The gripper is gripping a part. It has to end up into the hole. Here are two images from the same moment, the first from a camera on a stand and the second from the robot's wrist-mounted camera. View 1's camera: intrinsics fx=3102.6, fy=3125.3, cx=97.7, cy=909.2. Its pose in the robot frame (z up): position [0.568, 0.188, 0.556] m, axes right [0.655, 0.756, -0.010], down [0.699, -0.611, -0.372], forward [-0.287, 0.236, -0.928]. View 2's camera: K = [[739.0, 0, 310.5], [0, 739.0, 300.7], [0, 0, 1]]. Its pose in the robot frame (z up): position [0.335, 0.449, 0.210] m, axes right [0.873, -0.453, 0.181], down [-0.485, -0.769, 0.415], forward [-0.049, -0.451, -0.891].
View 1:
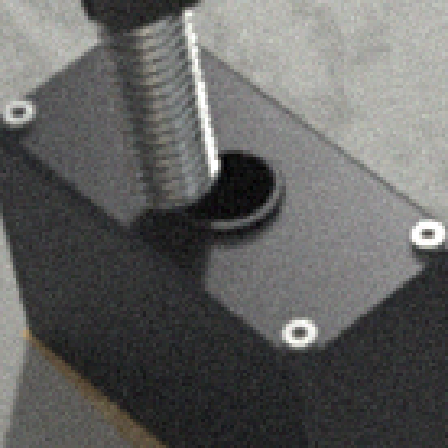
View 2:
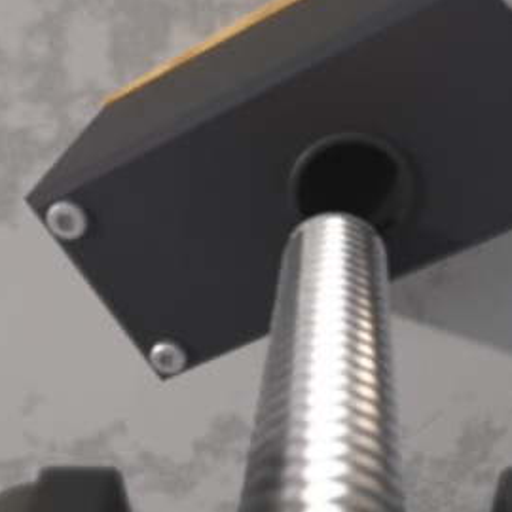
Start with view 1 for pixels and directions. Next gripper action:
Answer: Tilt the part's tail end 3 deg closer to the camera, pivoting on its leading end. Move the part 9.3 mm right and 1.1 mm closer to the camera. Then slide it straight in.
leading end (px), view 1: x=172, y=178
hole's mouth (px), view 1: x=228, y=186
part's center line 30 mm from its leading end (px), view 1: x=146, y=42
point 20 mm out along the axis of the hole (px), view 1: x=215, y=101
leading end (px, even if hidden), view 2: x=335, y=257
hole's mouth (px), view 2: x=351, y=194
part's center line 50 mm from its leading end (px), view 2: x=323, y=494
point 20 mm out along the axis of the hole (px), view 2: x=358, y=254
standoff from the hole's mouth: 3.2 mm
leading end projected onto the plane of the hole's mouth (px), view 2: x=334, y=248
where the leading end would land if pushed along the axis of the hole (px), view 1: x=174, y=191
